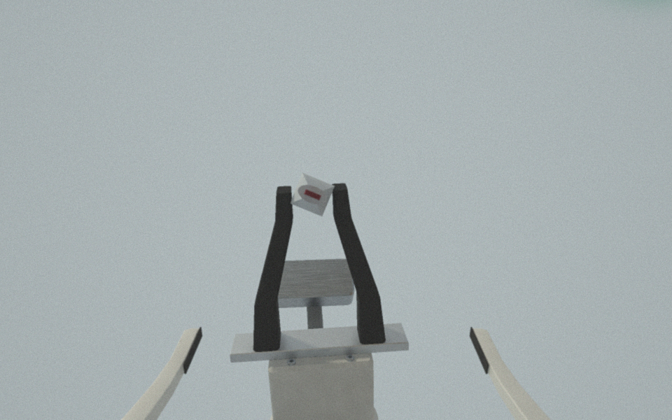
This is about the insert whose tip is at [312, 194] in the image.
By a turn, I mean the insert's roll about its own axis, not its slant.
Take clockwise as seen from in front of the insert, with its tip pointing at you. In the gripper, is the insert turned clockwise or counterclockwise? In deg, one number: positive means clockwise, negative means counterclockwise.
25
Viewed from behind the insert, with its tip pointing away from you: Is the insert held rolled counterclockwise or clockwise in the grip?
Counterclockwise
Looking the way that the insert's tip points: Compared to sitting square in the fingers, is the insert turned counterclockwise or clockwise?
Counterclockwise
